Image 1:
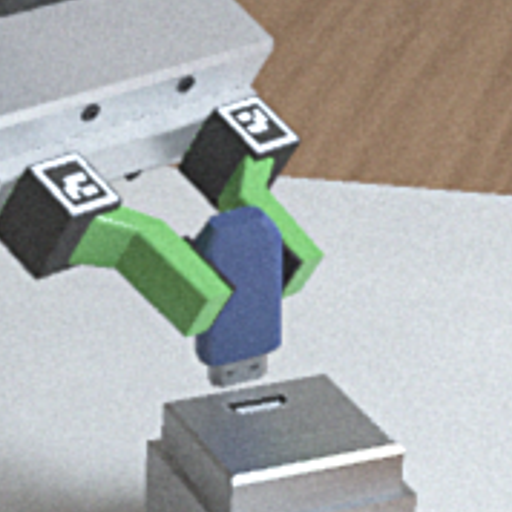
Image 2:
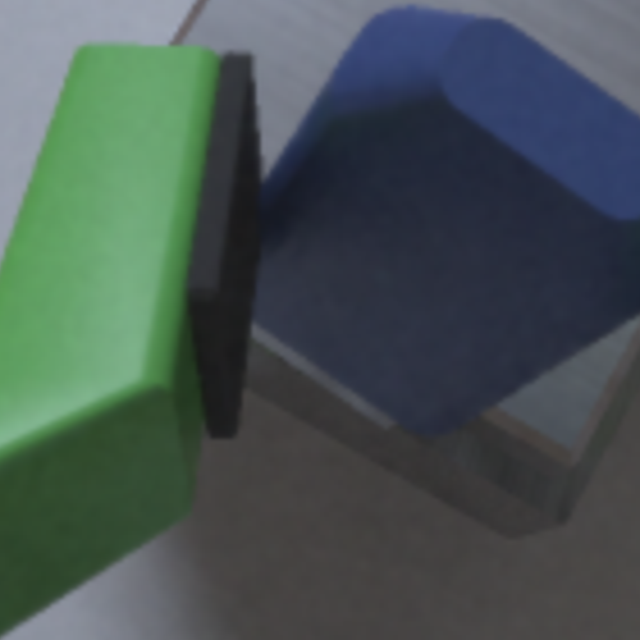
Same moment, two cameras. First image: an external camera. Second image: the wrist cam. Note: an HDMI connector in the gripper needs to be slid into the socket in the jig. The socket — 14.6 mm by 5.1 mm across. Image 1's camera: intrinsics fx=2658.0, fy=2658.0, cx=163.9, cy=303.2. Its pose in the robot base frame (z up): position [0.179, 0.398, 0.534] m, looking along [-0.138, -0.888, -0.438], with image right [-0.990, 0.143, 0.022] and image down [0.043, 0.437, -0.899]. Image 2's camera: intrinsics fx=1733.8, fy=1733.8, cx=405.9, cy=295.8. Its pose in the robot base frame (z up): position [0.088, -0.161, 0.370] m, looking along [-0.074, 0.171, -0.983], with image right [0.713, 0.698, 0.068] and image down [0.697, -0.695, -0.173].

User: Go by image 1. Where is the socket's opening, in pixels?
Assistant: (258, 403)
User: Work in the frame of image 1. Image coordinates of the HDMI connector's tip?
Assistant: (238, 378)
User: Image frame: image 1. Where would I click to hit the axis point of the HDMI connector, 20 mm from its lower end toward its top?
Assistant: (237, 312)
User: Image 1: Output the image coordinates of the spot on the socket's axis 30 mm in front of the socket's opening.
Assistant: (263, 287)
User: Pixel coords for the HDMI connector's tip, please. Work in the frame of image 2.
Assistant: (323, 351)
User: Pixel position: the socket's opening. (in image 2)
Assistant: (400, 224)
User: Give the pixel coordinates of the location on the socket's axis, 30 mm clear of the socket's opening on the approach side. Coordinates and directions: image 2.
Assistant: (433, 113)
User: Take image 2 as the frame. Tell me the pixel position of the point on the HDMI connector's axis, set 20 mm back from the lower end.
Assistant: (398, 276)
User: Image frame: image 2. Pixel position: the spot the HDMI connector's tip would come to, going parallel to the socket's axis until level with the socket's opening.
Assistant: (322, 353)
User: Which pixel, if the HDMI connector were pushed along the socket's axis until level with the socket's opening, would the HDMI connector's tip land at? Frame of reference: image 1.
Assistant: (238, 382)
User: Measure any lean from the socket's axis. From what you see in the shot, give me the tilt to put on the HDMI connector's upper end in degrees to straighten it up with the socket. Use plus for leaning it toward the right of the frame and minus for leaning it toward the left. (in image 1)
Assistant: 2.4°
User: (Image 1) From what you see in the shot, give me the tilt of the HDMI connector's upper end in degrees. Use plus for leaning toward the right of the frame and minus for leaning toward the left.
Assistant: -2.4°
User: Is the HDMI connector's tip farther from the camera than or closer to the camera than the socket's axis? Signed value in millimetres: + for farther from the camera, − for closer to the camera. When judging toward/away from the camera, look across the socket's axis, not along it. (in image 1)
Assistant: 10.3
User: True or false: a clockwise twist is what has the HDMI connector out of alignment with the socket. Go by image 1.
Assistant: True
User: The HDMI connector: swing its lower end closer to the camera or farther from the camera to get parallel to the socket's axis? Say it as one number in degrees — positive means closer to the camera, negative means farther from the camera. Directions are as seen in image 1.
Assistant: 13.4
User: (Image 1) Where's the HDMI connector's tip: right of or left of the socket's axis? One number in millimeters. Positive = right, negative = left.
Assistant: -4.8
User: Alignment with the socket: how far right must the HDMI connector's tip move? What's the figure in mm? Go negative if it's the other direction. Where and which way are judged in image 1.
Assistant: 4.8
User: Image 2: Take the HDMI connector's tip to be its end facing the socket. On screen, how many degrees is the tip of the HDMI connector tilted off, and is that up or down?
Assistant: 5.6°, down
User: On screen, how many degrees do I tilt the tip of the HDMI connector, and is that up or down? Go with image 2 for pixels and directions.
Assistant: 5.6°, up
